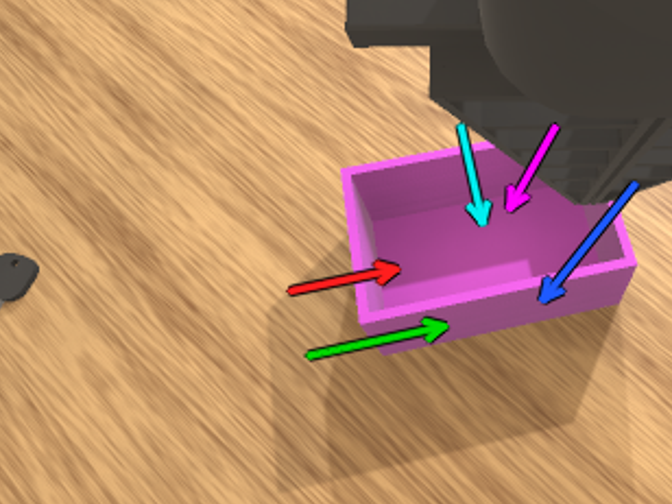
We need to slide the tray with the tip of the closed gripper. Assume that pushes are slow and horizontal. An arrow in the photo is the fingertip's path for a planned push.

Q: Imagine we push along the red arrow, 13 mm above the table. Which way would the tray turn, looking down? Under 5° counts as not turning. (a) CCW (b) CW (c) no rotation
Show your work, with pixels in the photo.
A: The push goes from [291, 291] to [396, 269].
In the photo, it goes mostly right.
The center of mass is at [486, 243]. Projected to the push's height, it's at [487, 249].
The push's line passes through the center of mass.
Pushing right, through the center of mass, slides it with almost no turn.
Answer: c
